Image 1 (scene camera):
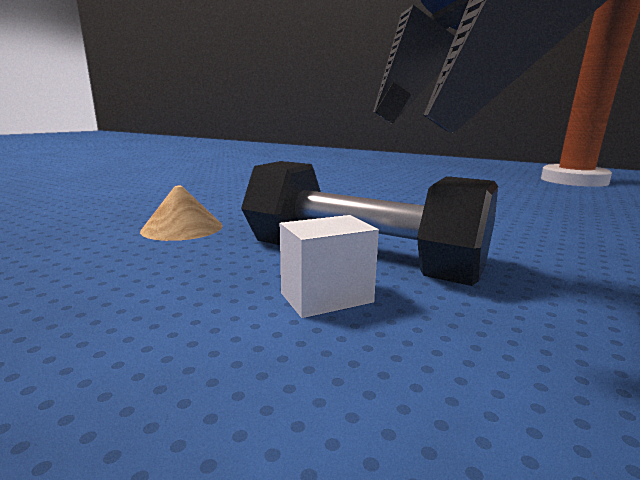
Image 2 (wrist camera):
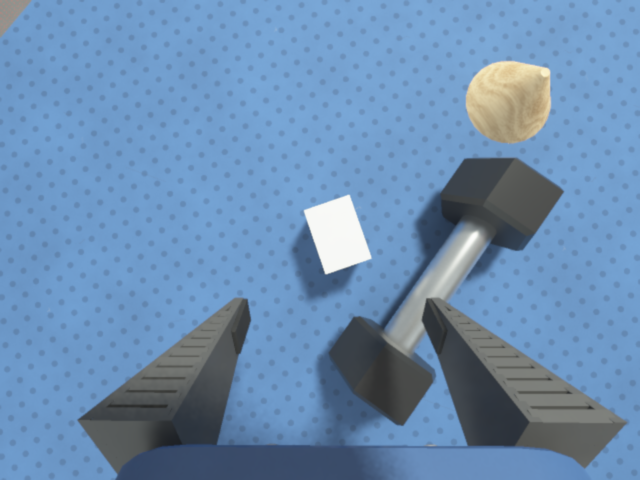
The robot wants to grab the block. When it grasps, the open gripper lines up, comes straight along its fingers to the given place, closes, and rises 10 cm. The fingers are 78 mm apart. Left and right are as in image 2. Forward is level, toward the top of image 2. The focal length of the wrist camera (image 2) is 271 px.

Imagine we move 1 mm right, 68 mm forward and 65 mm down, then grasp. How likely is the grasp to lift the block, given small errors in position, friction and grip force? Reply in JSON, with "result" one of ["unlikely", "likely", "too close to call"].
{"result": "too close to call"}
